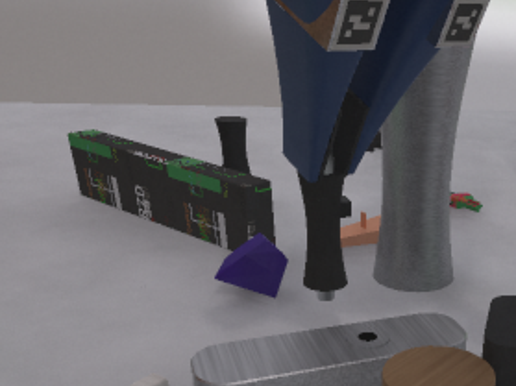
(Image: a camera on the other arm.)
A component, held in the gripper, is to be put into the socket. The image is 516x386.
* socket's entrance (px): x=367, y=336
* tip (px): x=326, y=297
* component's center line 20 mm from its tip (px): x=324, y=251
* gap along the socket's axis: 1.8 mm

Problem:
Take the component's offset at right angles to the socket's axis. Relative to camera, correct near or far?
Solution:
Near

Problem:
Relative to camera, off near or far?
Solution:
Far
